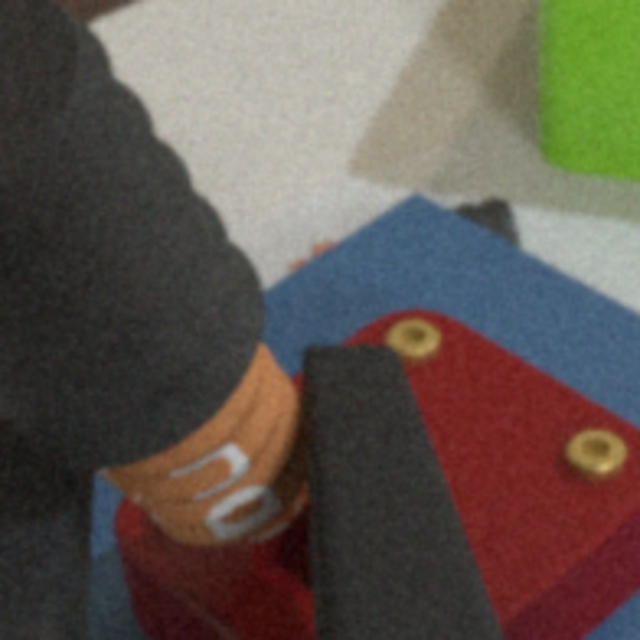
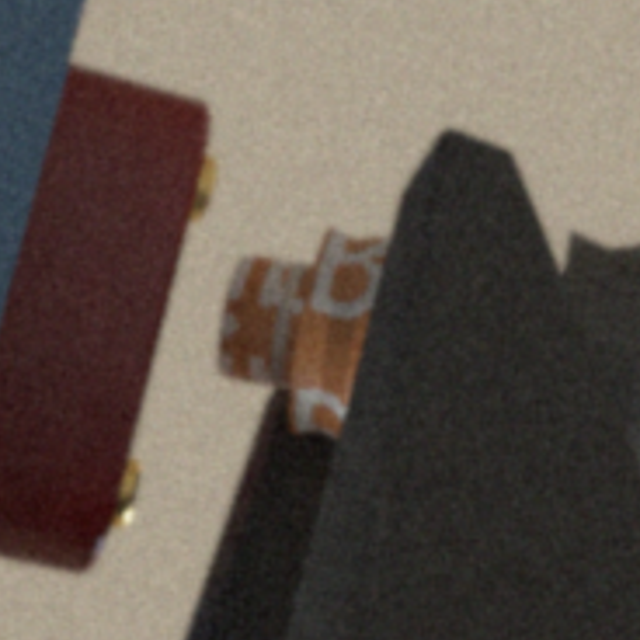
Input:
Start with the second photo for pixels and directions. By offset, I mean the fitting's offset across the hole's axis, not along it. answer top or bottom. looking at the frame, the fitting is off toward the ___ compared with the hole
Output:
top
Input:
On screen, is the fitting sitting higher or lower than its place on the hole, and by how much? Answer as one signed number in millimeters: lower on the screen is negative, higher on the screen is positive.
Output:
+2.9 mm
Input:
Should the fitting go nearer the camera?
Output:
No
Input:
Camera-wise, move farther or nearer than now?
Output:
Farther
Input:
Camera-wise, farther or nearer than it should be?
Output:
Nearer
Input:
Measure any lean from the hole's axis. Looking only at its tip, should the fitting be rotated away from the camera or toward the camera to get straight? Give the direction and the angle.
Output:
Toward the camera, 20°
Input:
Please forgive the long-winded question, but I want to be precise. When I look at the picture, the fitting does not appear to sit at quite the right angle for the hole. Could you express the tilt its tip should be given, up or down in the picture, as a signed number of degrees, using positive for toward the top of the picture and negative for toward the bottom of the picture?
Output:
+4°
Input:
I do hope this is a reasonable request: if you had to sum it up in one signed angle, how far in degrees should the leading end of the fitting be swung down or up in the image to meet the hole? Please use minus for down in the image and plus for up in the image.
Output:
+4°
